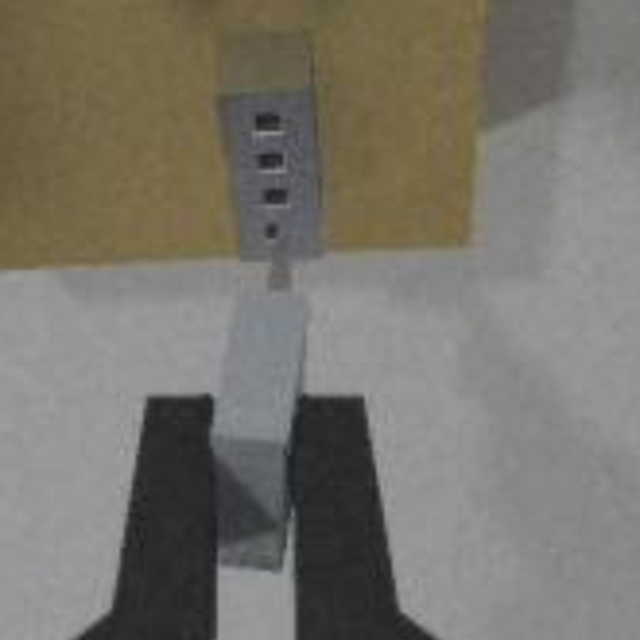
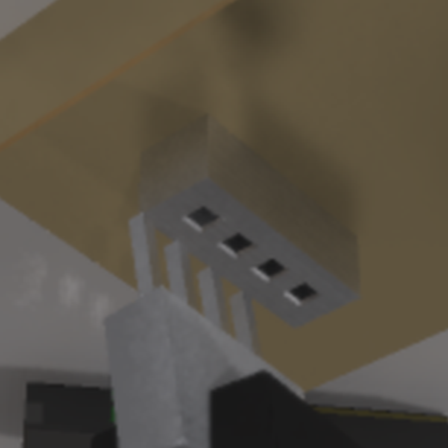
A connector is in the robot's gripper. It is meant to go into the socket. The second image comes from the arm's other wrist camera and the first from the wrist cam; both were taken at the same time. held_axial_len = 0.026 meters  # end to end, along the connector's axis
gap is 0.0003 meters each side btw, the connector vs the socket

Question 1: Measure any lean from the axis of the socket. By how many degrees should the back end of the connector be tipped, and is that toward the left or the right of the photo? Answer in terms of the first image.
7°, toward the right.
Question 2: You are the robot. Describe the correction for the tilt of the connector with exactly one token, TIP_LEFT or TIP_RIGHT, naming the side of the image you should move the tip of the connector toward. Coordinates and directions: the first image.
TIP_LEFT
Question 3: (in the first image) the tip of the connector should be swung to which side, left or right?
left
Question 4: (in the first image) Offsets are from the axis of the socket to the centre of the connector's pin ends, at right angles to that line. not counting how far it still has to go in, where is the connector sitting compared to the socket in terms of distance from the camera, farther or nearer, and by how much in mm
farther, 8 mm
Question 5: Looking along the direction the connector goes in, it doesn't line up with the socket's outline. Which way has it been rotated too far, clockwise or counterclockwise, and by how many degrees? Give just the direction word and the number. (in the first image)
clockwise 5
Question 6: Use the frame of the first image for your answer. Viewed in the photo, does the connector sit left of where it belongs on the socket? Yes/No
No
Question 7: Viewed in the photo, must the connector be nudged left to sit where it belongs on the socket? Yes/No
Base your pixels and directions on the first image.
Yes
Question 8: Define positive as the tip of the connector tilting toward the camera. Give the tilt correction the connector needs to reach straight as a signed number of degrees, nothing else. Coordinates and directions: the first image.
3
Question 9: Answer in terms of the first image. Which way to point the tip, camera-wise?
Toward the camera.
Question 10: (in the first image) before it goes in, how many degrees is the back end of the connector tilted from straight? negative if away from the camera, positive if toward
+3°
